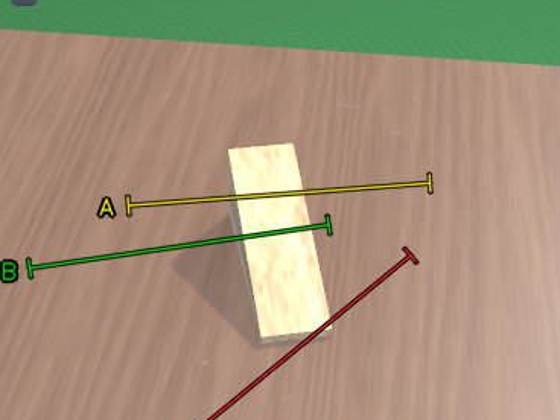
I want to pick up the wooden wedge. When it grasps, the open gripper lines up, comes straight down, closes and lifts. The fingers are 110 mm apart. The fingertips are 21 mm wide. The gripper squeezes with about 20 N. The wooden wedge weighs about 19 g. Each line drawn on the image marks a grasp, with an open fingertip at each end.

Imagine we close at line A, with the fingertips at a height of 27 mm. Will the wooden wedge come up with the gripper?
No.
